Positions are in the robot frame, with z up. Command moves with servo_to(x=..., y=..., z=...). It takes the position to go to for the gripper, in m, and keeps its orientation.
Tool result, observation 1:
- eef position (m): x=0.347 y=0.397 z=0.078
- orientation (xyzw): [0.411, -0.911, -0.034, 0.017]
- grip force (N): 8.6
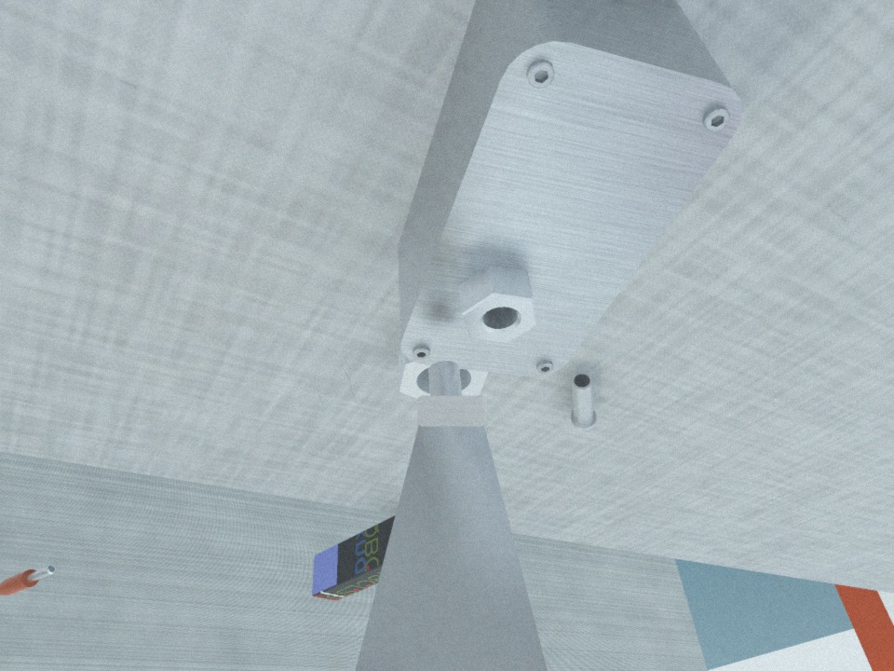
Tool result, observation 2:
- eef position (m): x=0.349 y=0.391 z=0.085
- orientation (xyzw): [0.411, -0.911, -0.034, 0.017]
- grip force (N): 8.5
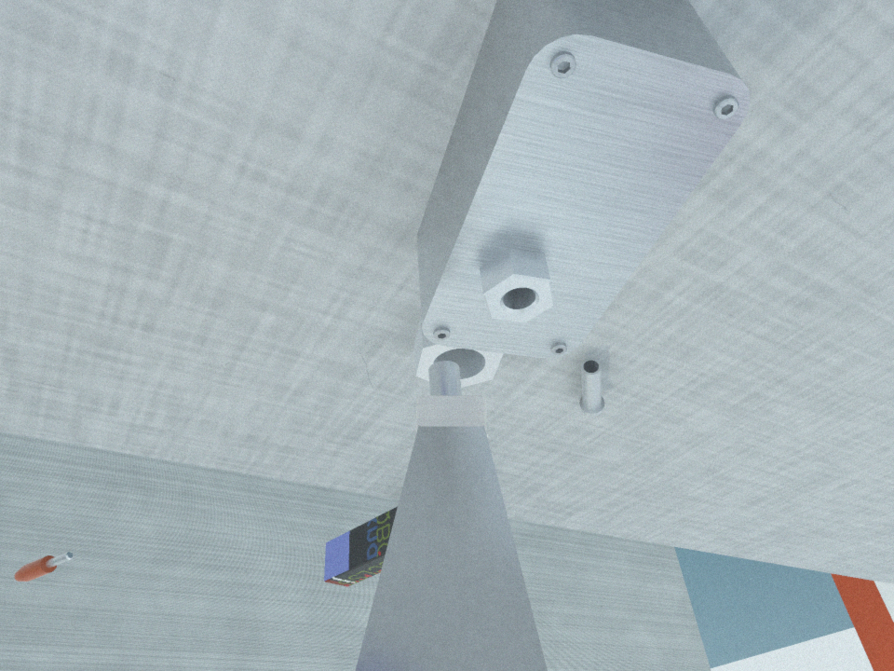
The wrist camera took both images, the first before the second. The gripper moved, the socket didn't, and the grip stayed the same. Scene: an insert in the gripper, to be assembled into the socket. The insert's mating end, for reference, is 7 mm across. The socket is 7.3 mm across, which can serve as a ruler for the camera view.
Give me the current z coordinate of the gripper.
0.085 m
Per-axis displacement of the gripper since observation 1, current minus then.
x=0.002 y=-0.006 z=0.007
